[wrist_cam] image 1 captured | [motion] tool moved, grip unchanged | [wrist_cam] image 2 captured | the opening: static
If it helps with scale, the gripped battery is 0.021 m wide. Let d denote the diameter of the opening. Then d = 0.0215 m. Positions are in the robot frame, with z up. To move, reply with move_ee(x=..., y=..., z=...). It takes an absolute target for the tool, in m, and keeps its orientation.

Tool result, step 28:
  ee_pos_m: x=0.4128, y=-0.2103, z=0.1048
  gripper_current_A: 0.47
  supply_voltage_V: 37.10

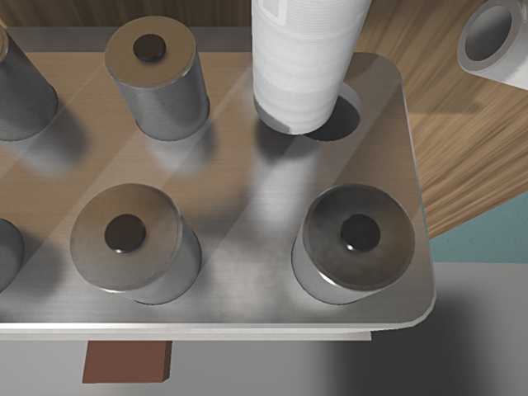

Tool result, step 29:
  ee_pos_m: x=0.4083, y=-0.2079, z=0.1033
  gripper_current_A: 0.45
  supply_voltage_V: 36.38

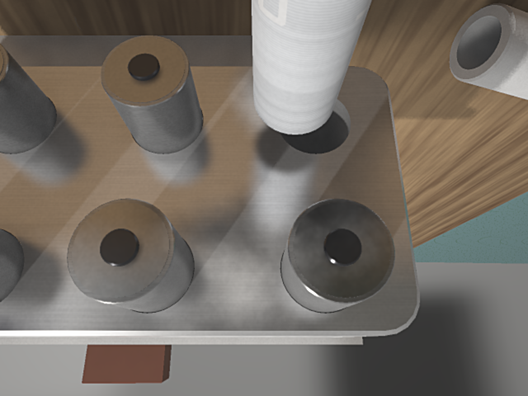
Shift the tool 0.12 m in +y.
move_ee(x=0.4083, y=-0.0879, z=0.1033)
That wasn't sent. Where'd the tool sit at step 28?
x=0.4128, y=-0.2103, z=0.1048
